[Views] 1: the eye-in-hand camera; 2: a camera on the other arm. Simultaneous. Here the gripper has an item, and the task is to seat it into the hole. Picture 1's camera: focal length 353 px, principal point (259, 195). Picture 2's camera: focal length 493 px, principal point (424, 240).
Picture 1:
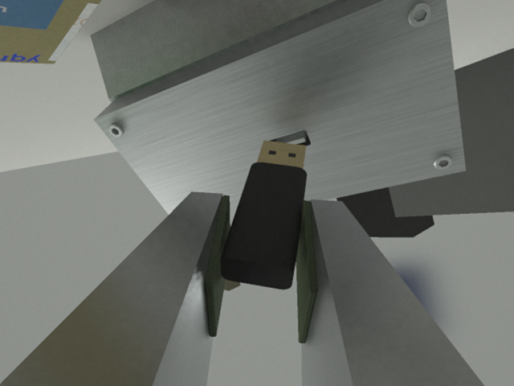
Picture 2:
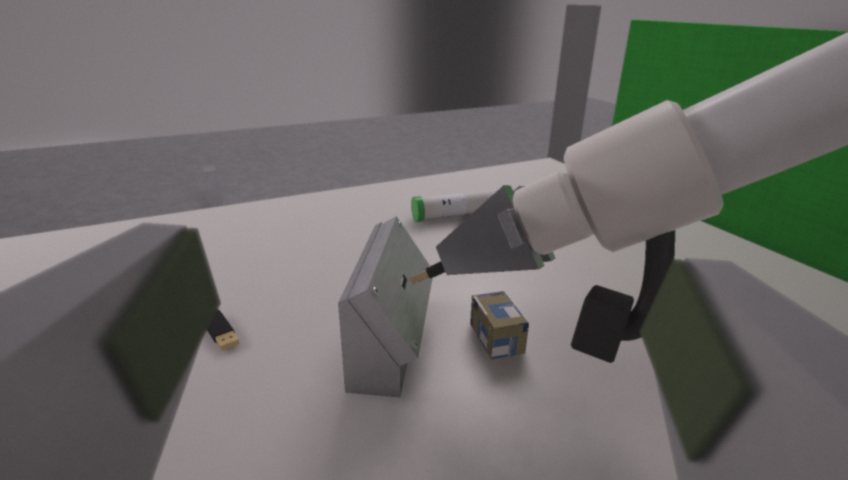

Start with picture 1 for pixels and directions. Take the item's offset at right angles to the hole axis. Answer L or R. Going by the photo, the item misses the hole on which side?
L
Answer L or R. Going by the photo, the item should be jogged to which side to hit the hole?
R
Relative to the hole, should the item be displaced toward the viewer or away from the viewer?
Away from the viewer
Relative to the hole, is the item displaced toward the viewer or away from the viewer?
Toward the viewer
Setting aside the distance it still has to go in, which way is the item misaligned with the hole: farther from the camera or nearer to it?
Nearer
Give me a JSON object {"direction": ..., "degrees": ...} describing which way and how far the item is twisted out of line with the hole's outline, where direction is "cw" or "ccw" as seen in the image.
{"direction": "cw", "degrees": 26}
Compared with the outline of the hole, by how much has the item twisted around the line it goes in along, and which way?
Clockwise, 26°.
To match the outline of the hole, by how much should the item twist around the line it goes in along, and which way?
Anticlockwise, 26°.
